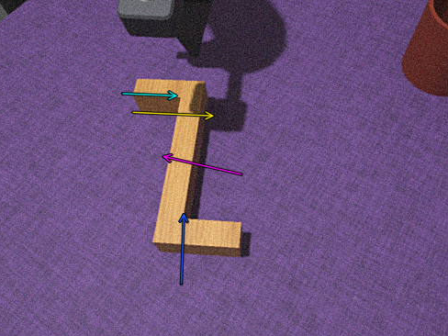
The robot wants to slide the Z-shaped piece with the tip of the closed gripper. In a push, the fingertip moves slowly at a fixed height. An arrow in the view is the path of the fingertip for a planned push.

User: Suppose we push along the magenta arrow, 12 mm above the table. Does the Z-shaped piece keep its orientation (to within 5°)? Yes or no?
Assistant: Yes
